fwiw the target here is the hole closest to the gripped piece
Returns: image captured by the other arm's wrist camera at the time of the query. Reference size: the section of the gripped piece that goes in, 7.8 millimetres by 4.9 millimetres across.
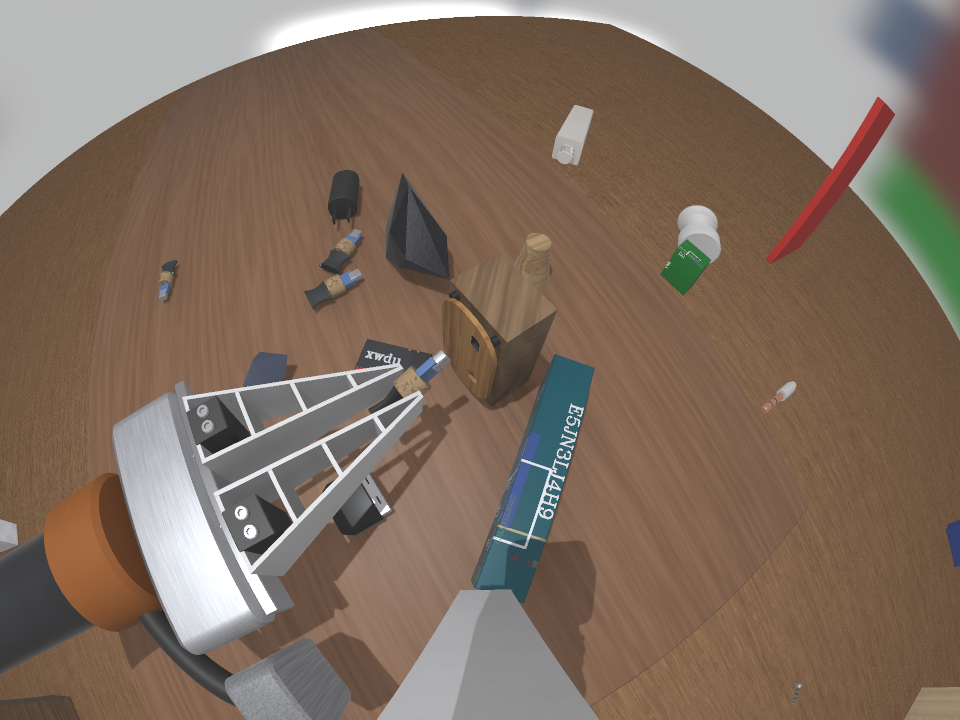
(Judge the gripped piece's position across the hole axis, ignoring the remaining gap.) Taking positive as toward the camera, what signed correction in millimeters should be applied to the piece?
+2.8 mm

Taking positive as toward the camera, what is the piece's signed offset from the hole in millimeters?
-2.8 mm

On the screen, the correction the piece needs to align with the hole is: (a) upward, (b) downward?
(b) downward

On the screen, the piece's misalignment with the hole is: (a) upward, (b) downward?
(a) upward

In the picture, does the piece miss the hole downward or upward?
It misses upward in the picture.

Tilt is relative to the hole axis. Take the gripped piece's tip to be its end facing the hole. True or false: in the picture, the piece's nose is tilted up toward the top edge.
True

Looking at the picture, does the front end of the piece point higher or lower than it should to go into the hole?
higher

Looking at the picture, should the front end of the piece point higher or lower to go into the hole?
lower

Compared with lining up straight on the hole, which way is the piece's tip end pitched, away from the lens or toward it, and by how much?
Toward the lens, 19°
